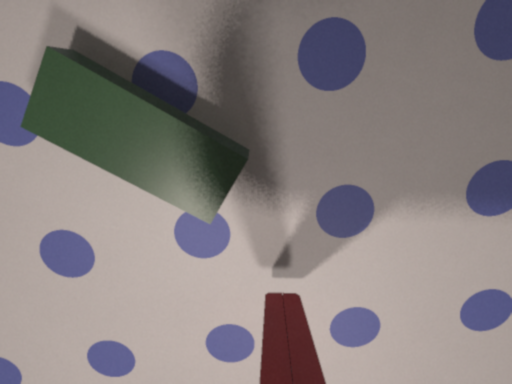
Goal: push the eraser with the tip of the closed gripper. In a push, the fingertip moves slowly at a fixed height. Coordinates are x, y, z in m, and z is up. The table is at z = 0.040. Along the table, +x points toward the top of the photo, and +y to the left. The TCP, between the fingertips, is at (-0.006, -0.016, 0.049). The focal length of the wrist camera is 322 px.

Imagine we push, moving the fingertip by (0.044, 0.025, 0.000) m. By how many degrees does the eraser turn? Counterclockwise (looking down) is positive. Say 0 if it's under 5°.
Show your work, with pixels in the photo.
The push goes from (281, 296) to (202, 173).
In the photo, it goes mostly up.
The center of mass is at (143, 139).
The push's line passes right of the center of mass.
Pushing up, right of the center of mass, turns it counterclockwise.
Answer: 6
